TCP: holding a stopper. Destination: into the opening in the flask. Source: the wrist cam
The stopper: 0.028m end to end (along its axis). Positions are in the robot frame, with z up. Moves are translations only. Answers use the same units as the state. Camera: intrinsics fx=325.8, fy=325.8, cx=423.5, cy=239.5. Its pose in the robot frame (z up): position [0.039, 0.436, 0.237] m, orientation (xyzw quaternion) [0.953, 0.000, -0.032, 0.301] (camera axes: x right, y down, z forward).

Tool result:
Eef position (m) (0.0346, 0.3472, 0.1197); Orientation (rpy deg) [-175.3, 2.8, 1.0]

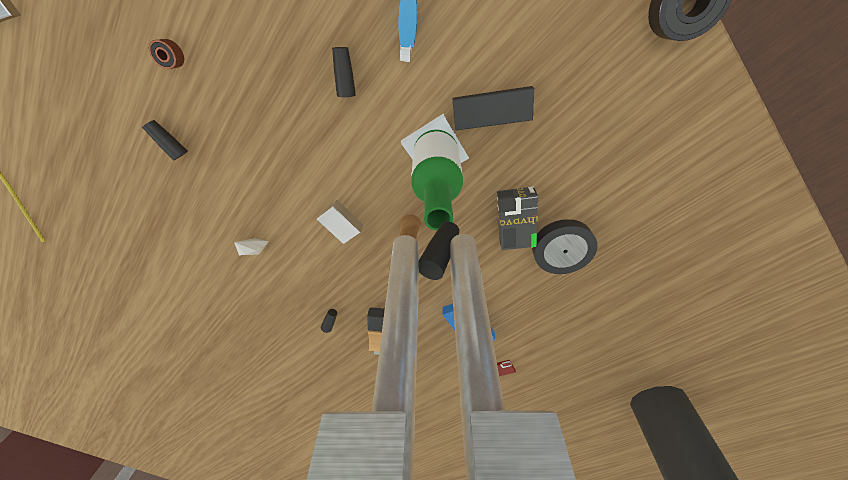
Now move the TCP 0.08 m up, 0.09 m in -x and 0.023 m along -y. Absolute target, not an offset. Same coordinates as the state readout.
(-0.0554, 0.3242, 0.1997)
